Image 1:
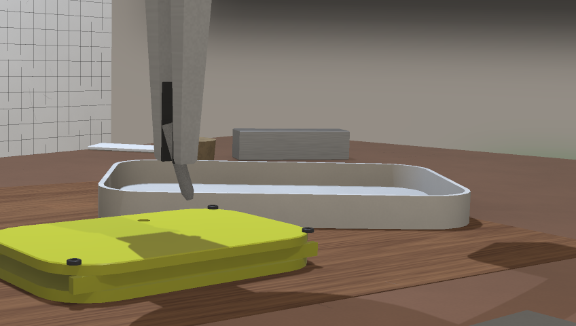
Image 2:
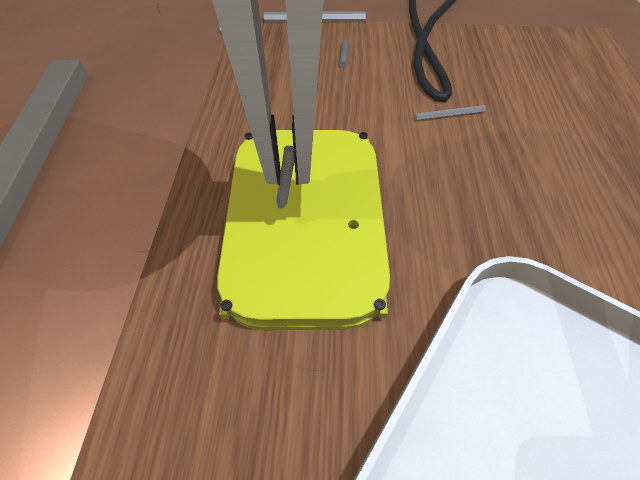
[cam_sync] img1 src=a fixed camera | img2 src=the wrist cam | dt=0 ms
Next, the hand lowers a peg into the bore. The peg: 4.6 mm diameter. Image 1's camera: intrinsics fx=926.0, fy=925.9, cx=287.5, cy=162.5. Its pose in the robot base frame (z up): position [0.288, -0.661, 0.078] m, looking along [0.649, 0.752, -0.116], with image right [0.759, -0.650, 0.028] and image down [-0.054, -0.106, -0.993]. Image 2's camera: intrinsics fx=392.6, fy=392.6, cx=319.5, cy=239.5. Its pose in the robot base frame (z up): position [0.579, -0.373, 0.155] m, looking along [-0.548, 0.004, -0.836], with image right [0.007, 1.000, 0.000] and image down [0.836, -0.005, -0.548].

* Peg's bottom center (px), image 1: (189, 199)
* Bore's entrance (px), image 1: (143, 220)
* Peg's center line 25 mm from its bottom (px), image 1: (170, 132)
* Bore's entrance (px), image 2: (353, 224)
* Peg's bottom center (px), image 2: (280, 206)
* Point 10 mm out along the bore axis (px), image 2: (355, 210)
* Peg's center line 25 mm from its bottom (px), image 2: (289, 156)
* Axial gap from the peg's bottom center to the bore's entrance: 12.5 mm
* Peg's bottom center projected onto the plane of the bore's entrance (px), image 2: (283, 224)
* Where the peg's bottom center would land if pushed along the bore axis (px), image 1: (189, 233)
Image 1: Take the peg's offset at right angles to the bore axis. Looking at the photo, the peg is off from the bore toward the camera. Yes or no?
Yes
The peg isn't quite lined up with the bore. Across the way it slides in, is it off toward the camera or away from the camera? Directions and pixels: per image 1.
toward
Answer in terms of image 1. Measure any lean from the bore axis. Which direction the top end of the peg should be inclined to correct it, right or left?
It should be inclined to the right.
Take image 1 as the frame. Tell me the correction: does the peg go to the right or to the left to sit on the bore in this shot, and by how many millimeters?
To the left, 16.9 millimeters
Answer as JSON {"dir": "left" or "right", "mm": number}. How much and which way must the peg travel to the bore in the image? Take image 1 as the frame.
{"dir": "left", "mm": 16.9}
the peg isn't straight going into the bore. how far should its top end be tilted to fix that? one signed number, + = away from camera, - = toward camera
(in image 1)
-3°
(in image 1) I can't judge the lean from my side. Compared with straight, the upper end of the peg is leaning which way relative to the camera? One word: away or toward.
away
